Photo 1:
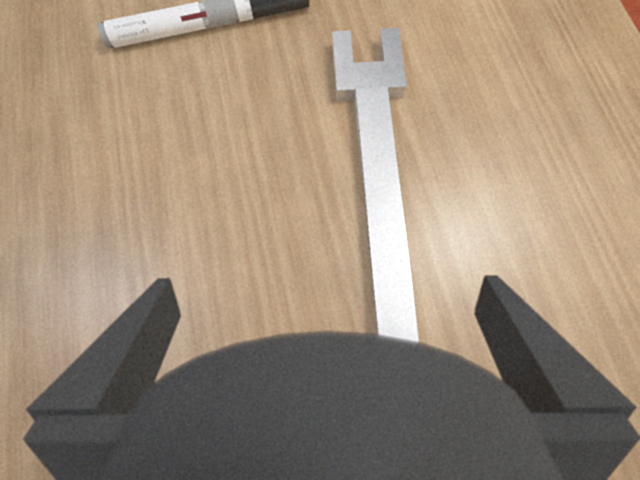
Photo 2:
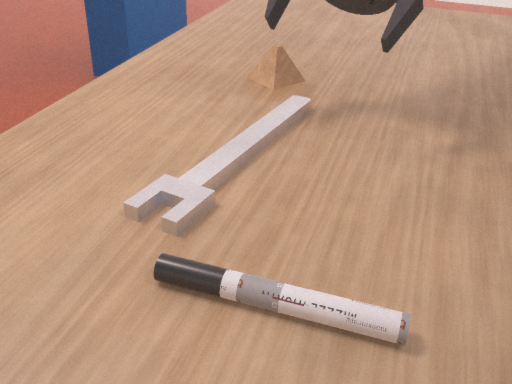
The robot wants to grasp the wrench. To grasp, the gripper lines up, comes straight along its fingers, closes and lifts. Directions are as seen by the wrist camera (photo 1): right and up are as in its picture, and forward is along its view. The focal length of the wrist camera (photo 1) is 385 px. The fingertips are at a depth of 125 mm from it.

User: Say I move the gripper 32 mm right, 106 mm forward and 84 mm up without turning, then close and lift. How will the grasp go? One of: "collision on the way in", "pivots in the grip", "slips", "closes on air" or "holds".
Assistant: holds

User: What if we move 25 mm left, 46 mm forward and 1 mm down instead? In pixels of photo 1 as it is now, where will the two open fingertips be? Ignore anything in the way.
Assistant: [157, 284] and [378, 282]

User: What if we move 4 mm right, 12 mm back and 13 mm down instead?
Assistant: [173, 344] and [509, 342]
